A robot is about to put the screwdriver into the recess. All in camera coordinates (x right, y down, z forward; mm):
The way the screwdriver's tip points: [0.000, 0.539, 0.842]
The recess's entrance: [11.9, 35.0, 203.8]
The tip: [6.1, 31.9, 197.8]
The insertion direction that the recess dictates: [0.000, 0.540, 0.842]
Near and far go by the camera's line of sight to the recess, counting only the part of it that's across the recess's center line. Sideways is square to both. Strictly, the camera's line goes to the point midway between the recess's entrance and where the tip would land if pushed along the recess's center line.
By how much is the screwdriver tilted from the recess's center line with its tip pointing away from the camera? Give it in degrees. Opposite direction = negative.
0

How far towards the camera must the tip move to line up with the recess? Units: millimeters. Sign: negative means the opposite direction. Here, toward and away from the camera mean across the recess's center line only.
-1.3

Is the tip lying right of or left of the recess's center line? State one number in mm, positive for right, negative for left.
-5.8
